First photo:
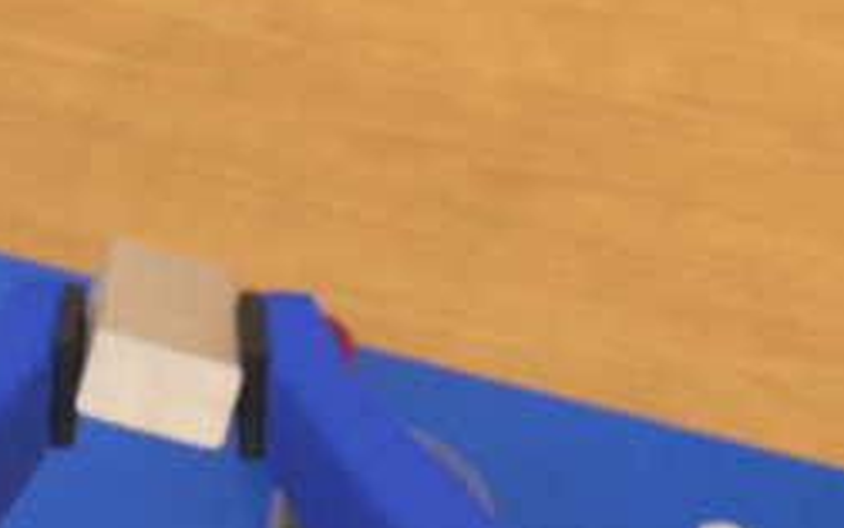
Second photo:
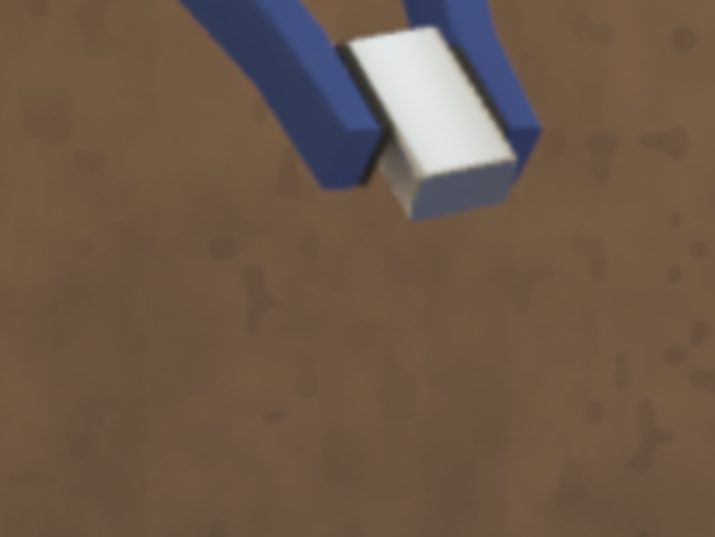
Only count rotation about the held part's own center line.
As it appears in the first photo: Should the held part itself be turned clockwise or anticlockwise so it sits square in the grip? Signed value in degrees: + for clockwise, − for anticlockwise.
-13
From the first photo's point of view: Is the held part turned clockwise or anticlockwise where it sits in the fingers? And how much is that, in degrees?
Clockwise, 13°
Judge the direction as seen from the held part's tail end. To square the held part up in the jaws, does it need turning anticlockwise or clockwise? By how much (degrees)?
Anticlockwise, 13°
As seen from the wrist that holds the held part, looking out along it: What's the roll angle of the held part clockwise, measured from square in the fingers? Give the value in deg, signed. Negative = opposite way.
+13
